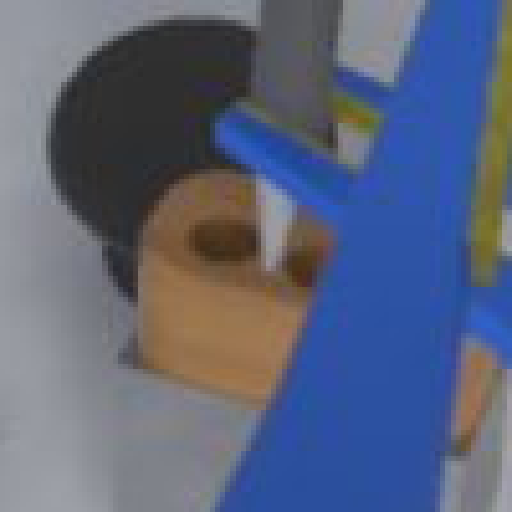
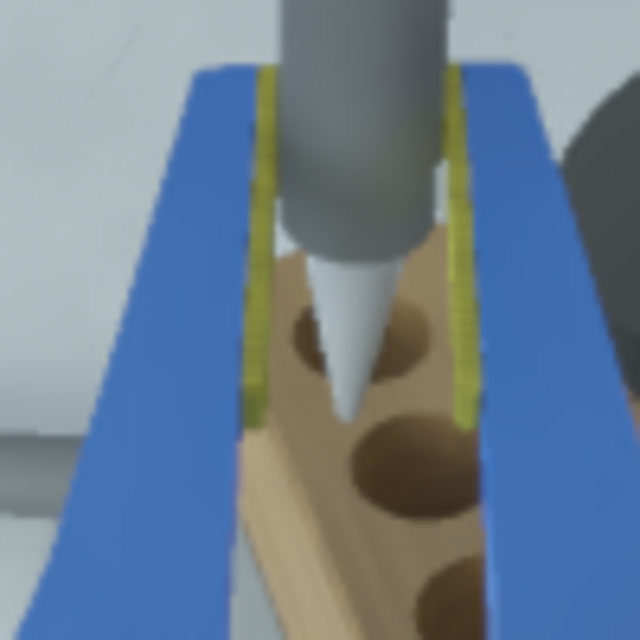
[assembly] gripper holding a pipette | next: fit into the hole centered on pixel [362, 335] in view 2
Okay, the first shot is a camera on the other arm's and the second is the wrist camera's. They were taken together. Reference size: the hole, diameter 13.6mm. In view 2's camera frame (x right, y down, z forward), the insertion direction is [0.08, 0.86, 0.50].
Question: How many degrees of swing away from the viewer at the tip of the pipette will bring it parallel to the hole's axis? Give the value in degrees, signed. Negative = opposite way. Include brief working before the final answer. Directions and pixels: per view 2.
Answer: Tip at [348, 413]
30 mm back along its center line: [359, 160]
If it were straight, that would be at [347, 154]
The difference has a component of 5.7 px toward the viewer
At about 7.42 px/mm, that's 5.7 / 7.42 = 0.8 mm
Its tail end leans asin(0.8 / 30) = 2° that way, so its tip points away from the viewer
So: -2
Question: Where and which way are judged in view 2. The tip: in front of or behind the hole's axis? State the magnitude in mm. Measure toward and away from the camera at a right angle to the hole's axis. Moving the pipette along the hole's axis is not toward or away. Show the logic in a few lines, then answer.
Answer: View 2: tip at [348, 413], hole at [362, 335]
View 1: tip at [269, 269], hole at [225, 240]
Let g be the gap along the axis, d the offset away from view 2's camera, and s the offset to the right in view 2
s ≈ -1.3 mm
In view 2 it looks -7.2 mm out along the axis: 0.73 g + 0.68 d = -7.2
In view 1 it looks 7.9 mm across the axis (right is positive): -0.8 d + 0.6 s = 7.9
Solving: g = 0.2 mm, d = -10.8 mm
So: 10.8 mm in front
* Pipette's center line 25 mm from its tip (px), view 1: [283, 152]
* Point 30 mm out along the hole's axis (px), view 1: [233, 101]
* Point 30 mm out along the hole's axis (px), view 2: [362, 80]
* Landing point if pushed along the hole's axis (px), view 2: [348, 415]
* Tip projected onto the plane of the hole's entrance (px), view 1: [269, 269]
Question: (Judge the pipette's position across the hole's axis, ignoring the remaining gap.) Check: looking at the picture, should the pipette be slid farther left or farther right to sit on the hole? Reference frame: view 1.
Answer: Farther left
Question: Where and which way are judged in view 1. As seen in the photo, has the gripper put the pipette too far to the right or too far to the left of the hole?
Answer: It has put it too far to the right.
